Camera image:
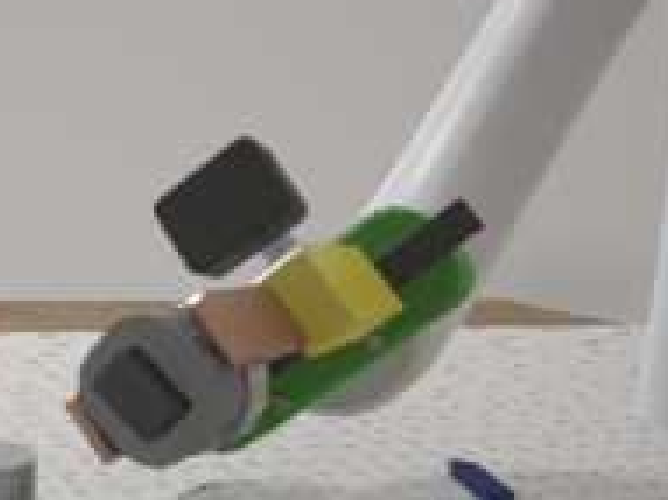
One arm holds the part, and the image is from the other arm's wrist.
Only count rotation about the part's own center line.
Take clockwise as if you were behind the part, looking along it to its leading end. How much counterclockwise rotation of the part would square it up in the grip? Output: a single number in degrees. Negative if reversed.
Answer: 10
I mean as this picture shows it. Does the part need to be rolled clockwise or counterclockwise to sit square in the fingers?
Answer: clockwise
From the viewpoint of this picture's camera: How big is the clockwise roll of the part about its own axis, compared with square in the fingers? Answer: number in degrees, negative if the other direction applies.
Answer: -10
